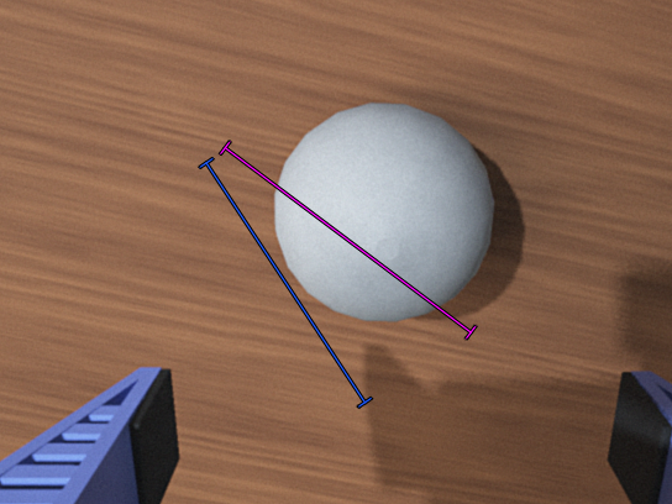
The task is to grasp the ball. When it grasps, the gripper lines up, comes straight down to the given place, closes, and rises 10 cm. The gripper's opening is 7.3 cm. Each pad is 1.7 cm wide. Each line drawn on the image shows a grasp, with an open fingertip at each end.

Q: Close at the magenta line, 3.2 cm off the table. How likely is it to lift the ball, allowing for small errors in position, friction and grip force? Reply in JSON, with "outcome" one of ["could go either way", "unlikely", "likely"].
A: {"outcome": "likely"}
